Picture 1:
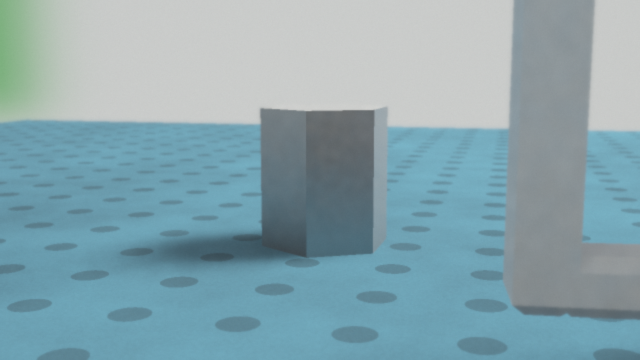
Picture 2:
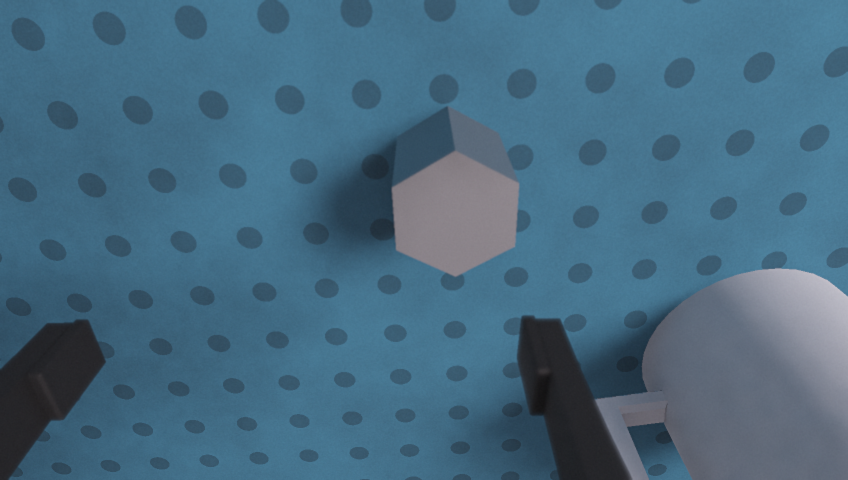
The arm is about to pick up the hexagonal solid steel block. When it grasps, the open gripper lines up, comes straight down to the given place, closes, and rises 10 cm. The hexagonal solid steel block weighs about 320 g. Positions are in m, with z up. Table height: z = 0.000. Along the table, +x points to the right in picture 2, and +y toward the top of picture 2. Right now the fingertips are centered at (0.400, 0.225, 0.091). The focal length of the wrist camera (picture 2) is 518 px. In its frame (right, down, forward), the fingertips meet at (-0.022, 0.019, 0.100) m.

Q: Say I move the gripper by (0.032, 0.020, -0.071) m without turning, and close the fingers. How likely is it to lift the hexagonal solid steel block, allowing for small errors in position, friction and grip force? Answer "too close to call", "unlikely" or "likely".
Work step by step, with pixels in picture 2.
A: Open fingertips: (316, 122) and (593, 121)
Their height above the table: 0.020 m
Way in: clear.
The fingers overlap it by 0.021 m from their tips.
They meet a corner or a slope.
That's too steep for friction to hold.
Answer: unlikely
